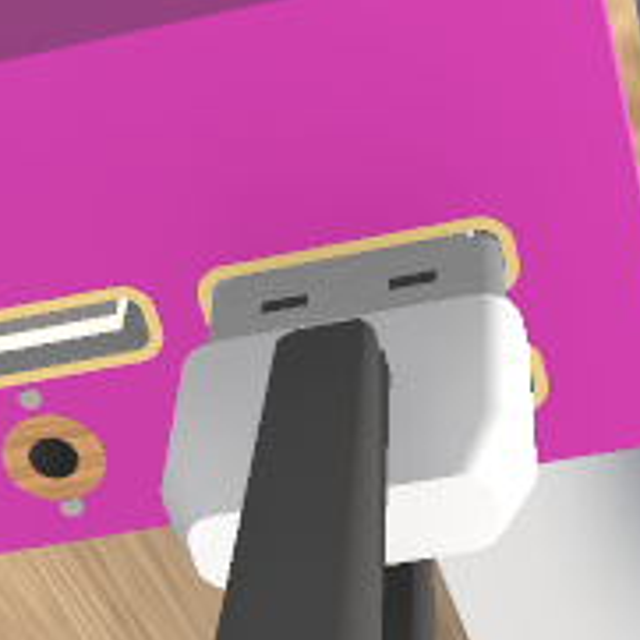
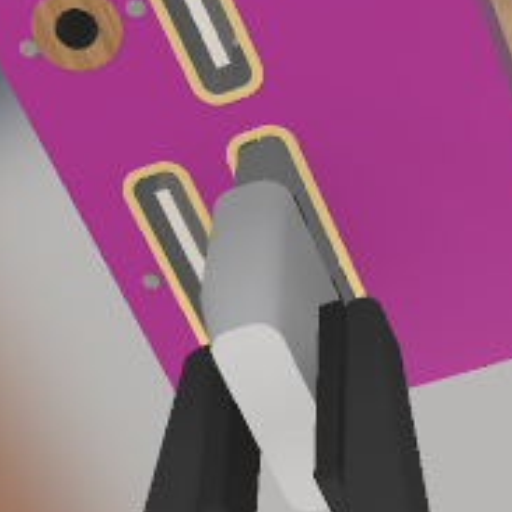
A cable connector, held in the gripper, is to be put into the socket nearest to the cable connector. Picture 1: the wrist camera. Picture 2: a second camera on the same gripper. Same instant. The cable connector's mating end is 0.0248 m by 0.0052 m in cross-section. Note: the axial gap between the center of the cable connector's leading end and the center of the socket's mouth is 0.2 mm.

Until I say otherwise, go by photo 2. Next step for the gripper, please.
It's lined up and straight, so guide it straight in.
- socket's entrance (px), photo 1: (356, 281)
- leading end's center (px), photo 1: (357, 283)
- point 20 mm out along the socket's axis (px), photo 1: (348, 416)
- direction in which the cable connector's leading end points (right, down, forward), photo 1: [0.10, -0.54, 0.84]
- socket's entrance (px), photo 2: (299, 231)
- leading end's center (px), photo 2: (298, 233)
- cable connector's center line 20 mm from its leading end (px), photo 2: (290, 336)
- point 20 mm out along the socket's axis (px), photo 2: (293, 334)
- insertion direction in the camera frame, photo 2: [0.11, -0.53, 0.84]
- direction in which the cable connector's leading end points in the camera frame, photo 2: [0.11, -0.53, 0.84]
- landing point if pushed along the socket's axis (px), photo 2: (298, 232)
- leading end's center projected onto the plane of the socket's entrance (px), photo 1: (357, 282)
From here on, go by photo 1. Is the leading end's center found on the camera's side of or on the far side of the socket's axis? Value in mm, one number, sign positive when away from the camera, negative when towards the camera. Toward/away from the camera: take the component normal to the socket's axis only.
0
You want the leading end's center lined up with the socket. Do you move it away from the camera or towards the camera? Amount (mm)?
0 mm
